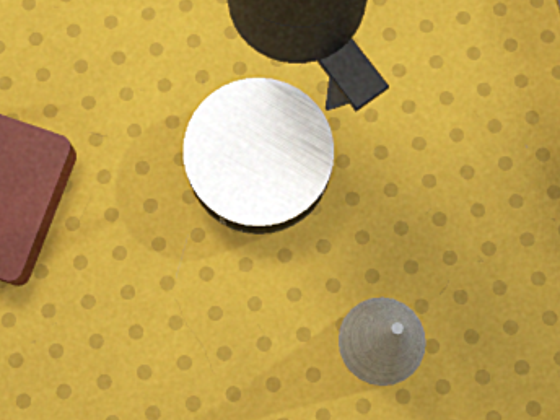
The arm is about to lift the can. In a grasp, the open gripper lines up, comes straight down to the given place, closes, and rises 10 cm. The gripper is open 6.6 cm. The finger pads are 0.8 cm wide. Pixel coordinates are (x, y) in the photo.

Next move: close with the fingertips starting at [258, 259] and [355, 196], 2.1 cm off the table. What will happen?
The fingers miss it, and close on air.
